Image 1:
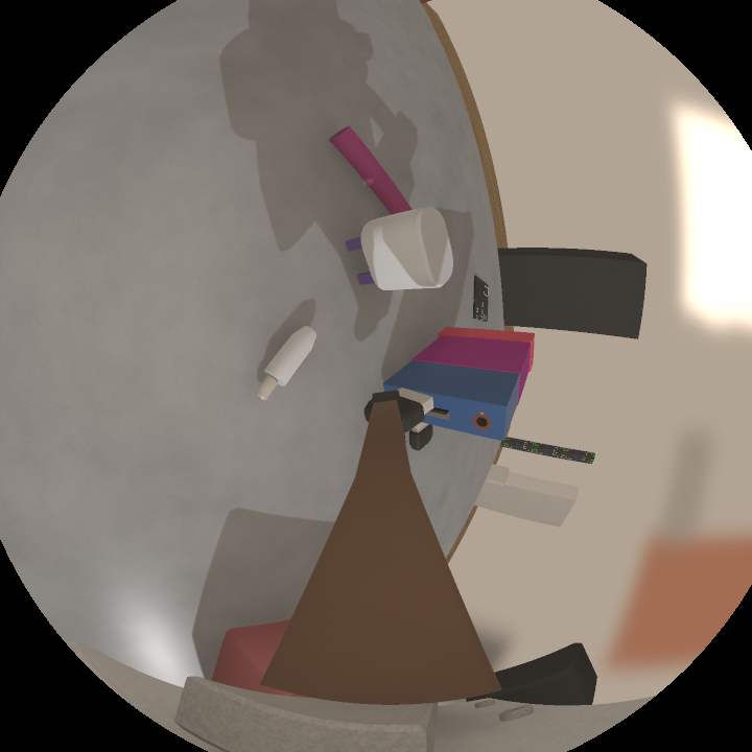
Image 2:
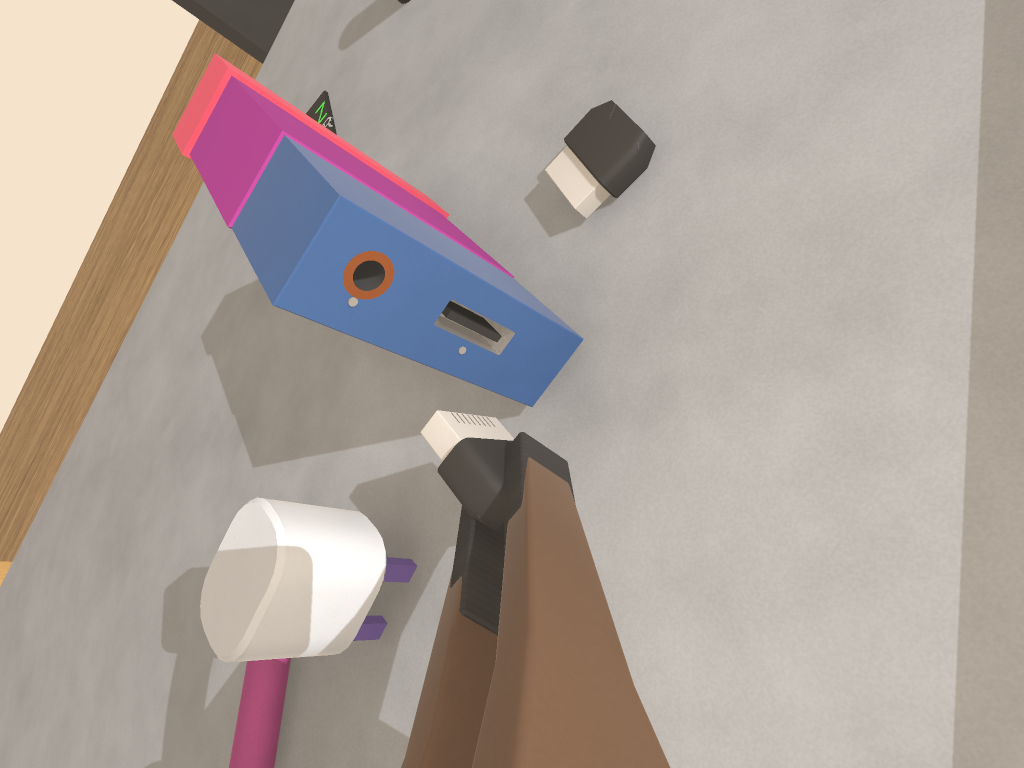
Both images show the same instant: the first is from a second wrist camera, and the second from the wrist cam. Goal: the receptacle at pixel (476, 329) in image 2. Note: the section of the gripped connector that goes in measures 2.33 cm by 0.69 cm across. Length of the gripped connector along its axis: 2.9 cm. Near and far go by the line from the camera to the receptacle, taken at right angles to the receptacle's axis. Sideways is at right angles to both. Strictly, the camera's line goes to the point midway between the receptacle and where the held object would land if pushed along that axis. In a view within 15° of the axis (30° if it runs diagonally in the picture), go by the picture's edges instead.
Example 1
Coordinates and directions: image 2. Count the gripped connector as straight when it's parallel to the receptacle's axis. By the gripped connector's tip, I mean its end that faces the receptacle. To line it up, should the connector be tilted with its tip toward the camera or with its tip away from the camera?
Tilt it 12° with its tip away from the camera.

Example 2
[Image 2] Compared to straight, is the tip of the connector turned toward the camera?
Yes

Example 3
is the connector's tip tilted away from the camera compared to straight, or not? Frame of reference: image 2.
no

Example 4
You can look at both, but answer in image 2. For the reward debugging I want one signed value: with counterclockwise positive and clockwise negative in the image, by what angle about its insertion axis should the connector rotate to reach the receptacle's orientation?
-2°

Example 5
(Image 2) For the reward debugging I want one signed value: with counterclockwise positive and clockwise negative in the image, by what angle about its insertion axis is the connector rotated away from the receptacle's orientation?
2°

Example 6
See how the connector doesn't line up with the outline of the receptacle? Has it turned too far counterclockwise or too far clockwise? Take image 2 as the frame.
counterclockwise

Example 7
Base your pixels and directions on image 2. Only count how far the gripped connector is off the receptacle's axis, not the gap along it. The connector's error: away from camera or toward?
Away from the camera.

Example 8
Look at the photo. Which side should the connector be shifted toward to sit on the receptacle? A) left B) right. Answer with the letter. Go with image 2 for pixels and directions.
B

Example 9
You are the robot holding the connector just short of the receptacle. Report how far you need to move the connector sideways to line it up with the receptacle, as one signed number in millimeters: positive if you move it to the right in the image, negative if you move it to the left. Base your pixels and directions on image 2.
+18 mm

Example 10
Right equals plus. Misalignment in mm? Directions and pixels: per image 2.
-18 mm
